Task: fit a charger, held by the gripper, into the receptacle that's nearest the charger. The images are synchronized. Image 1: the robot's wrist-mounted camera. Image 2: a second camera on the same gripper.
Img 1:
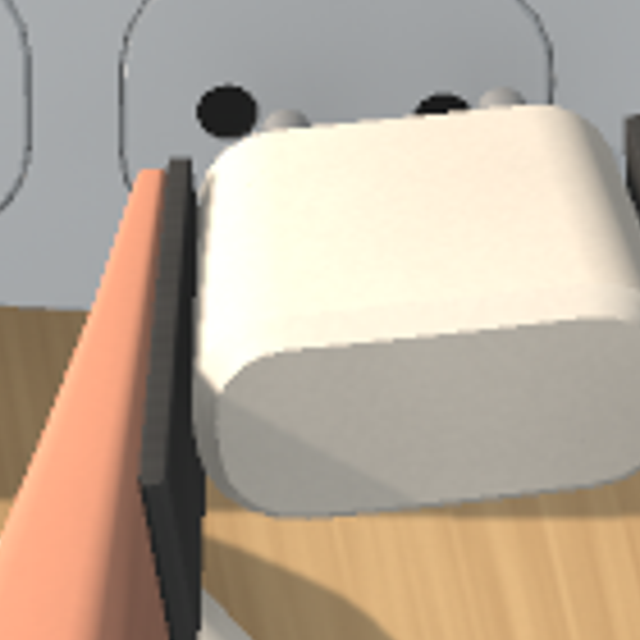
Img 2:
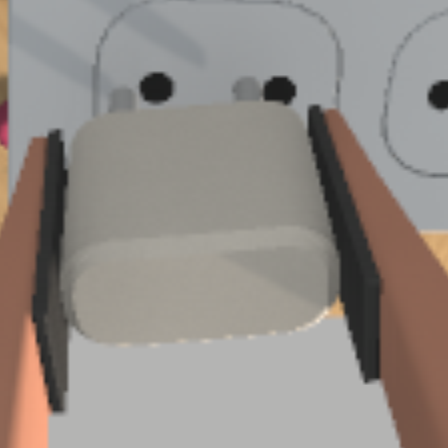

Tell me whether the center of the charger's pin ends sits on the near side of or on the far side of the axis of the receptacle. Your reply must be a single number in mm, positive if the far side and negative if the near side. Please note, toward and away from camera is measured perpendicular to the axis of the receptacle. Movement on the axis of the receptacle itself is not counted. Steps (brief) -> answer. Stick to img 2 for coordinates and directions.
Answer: Img 2: tip at [185, 92], receptacle at [218, 90]
Img 1: tip at [394, 118], receptacle at [335, 117]
Let g be the gap along the axis, d the offset away from img 2's camera, and s the offset to the right in img 2
s ≈ -5.1 mm
In img 2 it looks -0.6 mm out along the axis: 0.47 g + 0.88 d + 0.03 s = -0.6
In img 1 it looks 0.4 mm out along the axis: 0.47 g - 0.88 d + 0.1 s = 0.4
Solving: g = 0.5 mm, d = -0.8 mm
So: -0.8

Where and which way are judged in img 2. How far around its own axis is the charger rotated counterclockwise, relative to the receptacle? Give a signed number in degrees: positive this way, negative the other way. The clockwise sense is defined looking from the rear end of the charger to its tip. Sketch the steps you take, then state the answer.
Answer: Across its tip, its midline runs from [110, 98] to [259, 86]
Matched to the receptacle, that would run from [109, 89] to [259, 95]
So it's rolled about 8° counterclockwise
So: 8

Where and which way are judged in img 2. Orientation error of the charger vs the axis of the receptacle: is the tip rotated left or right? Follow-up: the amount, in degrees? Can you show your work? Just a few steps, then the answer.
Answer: Tip at [185, 92]
30 mm back along its center line: [194, 209]
If it were straight, that would be at [198, 198]
The difference has a component of 5.9 px left
At about 7.66 px/mm, that's 5.9 / 7.66 = 0.8 mm
Its rear end leans asin(0.8 / 30) = 2° that way, so its tip points right
So: Right, 2°

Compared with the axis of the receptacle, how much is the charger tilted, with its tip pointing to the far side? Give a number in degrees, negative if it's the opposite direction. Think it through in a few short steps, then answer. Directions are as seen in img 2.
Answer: If it were straight, the charger would be seen about 28° from end-on
It's seen about 31° from end-on
Its rear end leans 31 - 28 = 3° to the far side, so its tip points to the near side
So: -3
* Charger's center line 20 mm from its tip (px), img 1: [411, 224]
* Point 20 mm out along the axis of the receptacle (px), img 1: [342, 235]
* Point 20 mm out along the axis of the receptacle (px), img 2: [230, 156]
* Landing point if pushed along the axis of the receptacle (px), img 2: [184, 91]
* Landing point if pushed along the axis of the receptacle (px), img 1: [393, 116]

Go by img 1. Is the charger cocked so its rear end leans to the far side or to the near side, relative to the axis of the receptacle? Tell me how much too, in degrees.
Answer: Near side, 3°

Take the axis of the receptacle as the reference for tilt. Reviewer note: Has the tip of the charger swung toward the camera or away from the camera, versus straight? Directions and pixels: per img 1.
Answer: The tip has swung 3° away from the camera.
